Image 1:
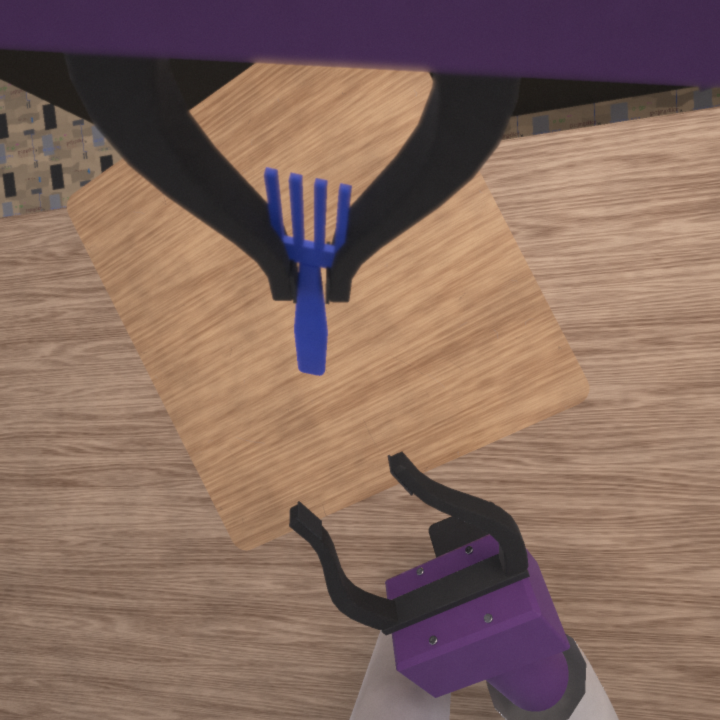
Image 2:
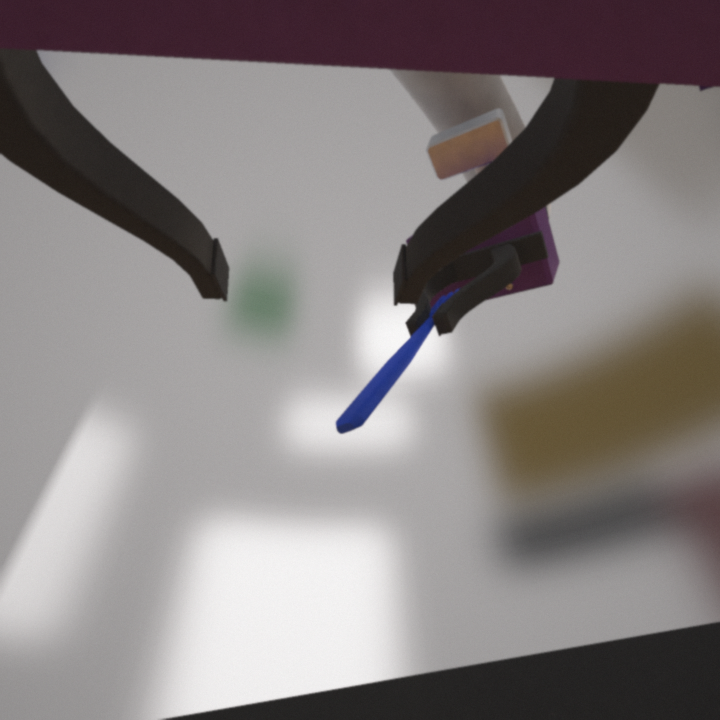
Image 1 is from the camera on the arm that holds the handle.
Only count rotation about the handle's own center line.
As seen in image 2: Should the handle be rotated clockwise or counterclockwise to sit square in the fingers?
clockwise
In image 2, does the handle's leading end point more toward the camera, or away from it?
toward
